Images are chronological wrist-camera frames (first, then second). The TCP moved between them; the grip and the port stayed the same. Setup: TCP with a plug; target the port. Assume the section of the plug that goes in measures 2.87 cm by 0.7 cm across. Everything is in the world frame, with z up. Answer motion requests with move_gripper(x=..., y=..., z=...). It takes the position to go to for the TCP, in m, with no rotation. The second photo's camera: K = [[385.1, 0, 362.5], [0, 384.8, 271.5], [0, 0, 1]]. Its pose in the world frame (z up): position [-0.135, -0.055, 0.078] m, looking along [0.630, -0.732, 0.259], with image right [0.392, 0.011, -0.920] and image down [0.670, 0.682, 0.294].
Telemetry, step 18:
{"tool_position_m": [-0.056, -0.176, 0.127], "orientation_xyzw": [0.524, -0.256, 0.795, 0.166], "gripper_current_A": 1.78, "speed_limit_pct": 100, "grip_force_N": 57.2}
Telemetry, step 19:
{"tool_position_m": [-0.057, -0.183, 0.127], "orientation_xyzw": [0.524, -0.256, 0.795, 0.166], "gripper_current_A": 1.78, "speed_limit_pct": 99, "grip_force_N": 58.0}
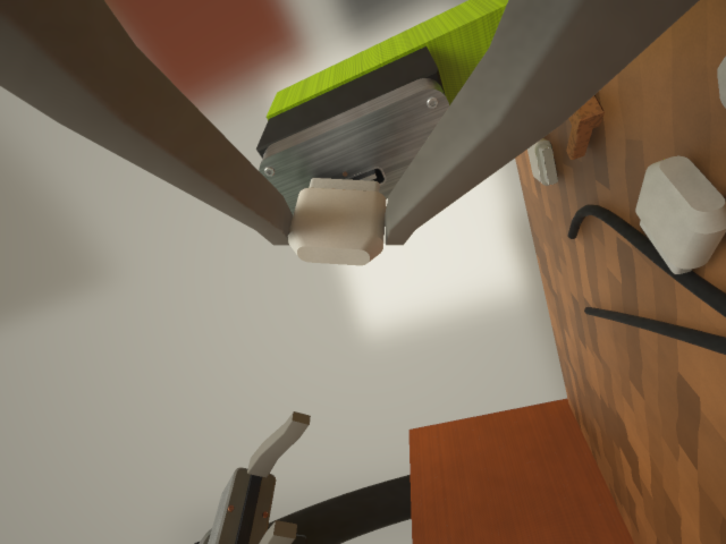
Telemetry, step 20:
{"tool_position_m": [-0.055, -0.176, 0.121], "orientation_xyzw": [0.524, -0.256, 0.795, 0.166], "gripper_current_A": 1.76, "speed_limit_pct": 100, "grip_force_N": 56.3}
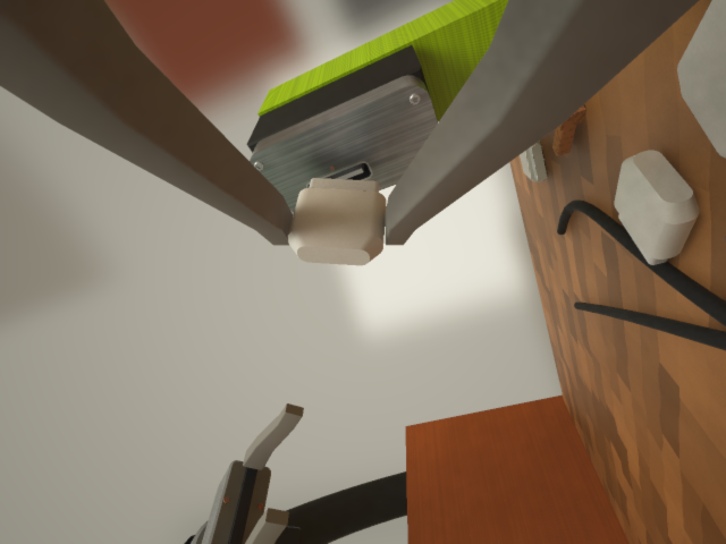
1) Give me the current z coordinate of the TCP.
0.121

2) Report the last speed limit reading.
100%

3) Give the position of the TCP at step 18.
[-0.056, -0.176, 0.127]
